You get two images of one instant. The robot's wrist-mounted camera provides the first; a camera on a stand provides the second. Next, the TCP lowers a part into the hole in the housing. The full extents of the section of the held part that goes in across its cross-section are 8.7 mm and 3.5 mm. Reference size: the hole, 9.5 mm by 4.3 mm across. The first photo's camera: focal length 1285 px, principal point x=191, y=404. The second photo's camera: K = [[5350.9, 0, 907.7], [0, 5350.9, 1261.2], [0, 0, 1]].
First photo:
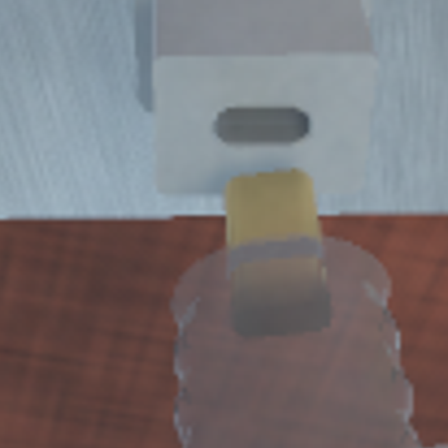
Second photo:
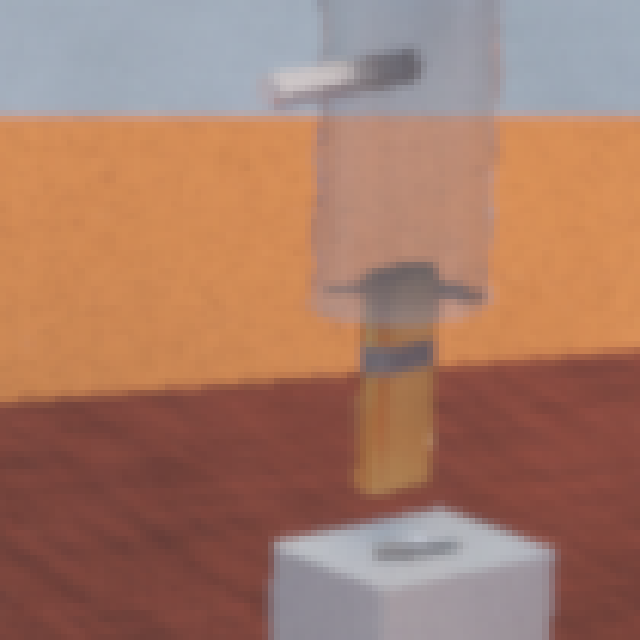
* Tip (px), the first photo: x=268, y=186
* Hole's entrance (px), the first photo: x=262, y=128
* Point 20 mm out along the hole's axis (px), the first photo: x=276, y=253
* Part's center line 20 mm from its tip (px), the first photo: x=282, y=320
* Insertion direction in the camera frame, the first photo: [-0.02, -0.71, 0.70]
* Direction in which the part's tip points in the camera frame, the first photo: [-0.02, -0.71, 0.70]
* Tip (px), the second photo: x=392, y=482
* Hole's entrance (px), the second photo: x=414, y=548
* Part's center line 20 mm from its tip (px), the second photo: x=401, y=270
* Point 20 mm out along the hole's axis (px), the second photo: x=423, y=337
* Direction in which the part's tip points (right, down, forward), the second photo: [-0.08, 0.91, 0.41]
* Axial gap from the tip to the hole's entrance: 6 mm
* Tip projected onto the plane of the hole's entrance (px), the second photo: x=389, y=540
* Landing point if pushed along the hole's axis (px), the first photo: x=264, y=153

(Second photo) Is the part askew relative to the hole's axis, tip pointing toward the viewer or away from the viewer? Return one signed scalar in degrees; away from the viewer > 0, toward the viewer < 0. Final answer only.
0

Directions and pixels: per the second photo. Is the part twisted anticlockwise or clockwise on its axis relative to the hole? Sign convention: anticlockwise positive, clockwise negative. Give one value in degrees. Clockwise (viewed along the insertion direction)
8

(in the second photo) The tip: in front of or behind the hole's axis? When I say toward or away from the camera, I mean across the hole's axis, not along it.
Behind

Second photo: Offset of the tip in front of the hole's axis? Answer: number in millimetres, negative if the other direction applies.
-2

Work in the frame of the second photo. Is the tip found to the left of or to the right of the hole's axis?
Left

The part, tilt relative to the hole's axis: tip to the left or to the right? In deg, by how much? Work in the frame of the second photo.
0°
